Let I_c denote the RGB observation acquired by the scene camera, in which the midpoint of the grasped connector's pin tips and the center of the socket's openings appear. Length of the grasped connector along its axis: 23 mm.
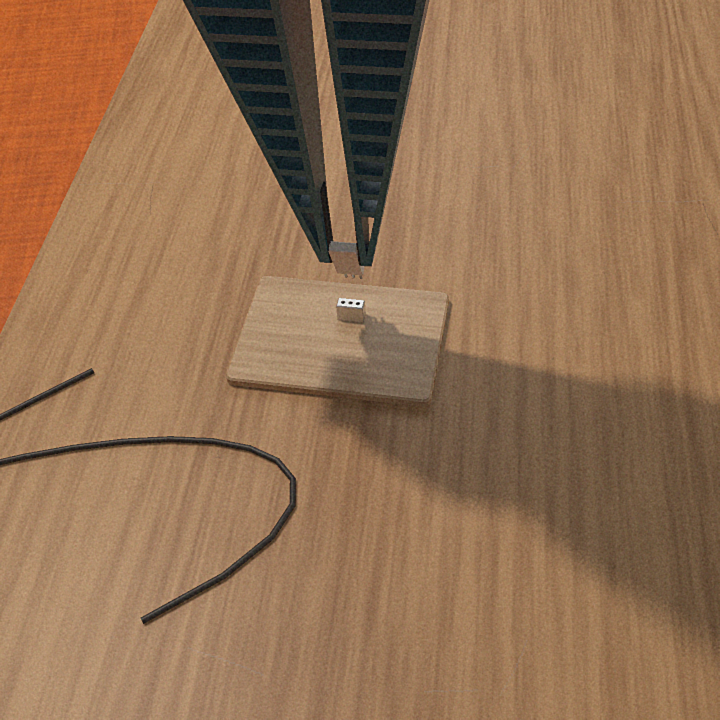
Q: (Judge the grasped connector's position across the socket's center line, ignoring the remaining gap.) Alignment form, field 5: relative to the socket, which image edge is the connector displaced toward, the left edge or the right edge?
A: Right edge
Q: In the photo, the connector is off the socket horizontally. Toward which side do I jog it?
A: The left side
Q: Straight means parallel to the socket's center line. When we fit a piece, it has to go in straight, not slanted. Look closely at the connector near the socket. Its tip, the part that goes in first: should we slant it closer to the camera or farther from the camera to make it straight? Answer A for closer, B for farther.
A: A
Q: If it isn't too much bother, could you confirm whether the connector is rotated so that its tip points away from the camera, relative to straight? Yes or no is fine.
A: Yes
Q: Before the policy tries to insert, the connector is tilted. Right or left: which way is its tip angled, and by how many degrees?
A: Right, 6 degrees
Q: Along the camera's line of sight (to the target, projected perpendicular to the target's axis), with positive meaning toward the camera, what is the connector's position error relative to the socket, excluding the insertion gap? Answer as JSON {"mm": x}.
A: {"mm": -3.0}
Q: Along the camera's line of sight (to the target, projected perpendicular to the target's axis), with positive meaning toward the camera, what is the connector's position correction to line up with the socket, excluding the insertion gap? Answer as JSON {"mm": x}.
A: {"mm": 3.0}
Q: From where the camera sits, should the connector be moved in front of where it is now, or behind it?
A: in front
